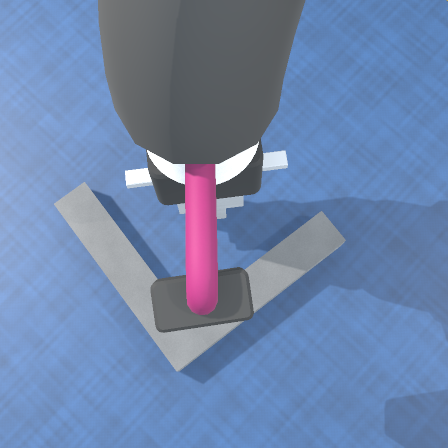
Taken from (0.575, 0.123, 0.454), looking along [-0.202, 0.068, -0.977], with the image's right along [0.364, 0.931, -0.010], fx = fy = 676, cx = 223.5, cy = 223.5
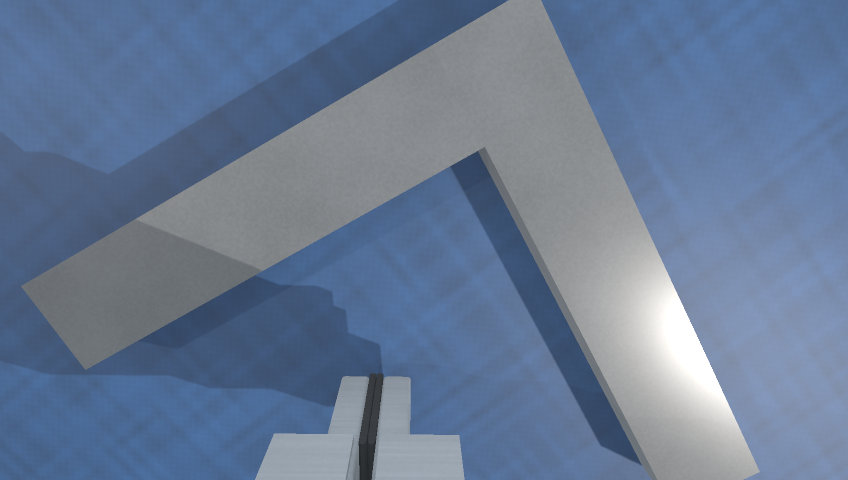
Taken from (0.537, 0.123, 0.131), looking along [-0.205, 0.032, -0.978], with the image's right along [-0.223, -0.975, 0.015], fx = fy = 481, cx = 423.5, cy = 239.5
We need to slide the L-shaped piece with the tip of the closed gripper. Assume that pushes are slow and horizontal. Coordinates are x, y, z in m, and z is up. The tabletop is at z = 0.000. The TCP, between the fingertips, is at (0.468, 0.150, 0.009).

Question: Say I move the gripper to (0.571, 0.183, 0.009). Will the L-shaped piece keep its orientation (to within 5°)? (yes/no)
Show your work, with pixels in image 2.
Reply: The push goes from (377, 403) to (140, 53).
In image 2, it goes mostly up.
The center of mass is at (448, 244).
The push's line passes left of the center of mass.
Pushing up, left of the center of mass, turns it clockwise.
Answer: no

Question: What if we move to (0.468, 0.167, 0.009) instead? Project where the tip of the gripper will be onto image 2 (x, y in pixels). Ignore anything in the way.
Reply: (320, 415)
